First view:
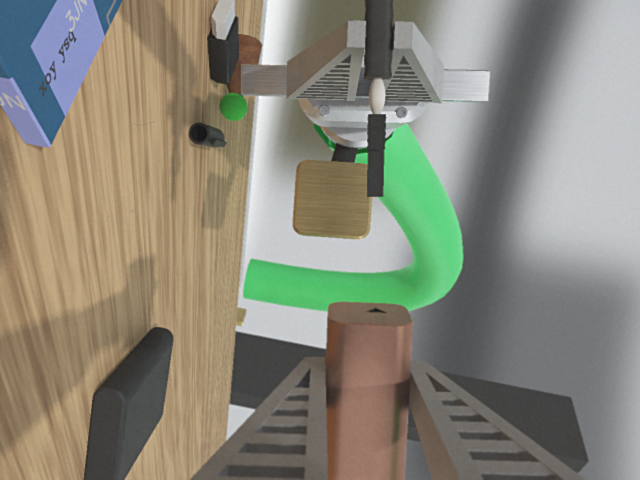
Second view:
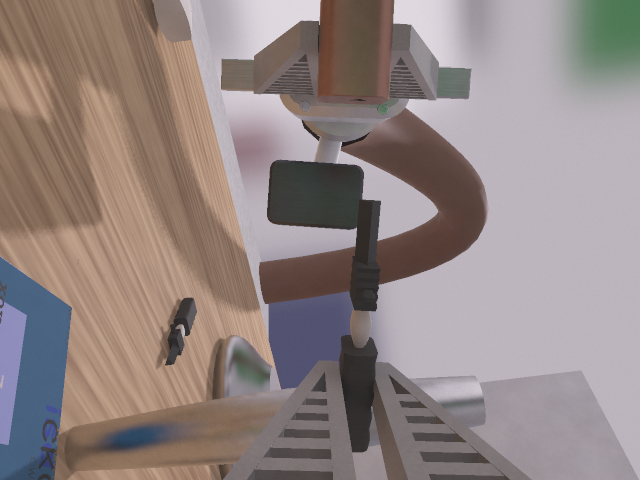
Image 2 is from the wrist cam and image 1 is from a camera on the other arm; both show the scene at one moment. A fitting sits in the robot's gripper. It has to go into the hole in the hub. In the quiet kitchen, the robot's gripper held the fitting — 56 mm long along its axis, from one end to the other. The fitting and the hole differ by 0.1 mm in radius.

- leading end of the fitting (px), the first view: x=374, y=196
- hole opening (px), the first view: x=376, y=310
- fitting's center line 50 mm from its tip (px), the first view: x=378, y=12
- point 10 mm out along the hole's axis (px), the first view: x=378, y=268
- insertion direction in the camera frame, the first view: [-0.03, 0.99, 0.13]
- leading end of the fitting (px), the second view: x=371, y=200
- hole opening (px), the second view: x=358, y=100
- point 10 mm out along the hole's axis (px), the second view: x=356, y=137
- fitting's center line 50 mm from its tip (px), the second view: x=353, y=413
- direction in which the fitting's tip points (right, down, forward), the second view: [0.06, -0.98, -0.20]
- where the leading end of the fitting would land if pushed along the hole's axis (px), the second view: x=376, y=82
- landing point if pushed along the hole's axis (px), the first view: x=371, y=280
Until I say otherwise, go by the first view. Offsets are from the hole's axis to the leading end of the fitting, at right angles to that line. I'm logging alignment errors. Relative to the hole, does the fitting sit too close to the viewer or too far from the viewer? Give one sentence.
It sits too far from the viewer.
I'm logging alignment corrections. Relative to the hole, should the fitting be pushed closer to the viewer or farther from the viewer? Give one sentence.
It should be pushed closer to the viewer.
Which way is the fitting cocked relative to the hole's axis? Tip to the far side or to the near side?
far side
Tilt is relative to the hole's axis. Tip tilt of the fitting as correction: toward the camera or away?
As correction, the tip should be tilted 3.9° toward the camera.
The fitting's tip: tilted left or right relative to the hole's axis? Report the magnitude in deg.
right, 1.3°
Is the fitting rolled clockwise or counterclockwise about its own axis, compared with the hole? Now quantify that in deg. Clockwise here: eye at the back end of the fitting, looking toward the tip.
Unclear from this view: somewhere between 22.0° clockwise and 6.0° counterclockwise. A closer look or another angle would help.
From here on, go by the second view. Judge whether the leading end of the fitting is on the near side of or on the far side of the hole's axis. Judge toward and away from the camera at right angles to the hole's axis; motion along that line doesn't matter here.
near side
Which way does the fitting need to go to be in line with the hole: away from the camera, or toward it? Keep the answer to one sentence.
It needs to go away from the camera.
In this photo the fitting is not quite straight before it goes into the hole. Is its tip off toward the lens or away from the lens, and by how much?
Toward the lens, 3.6°
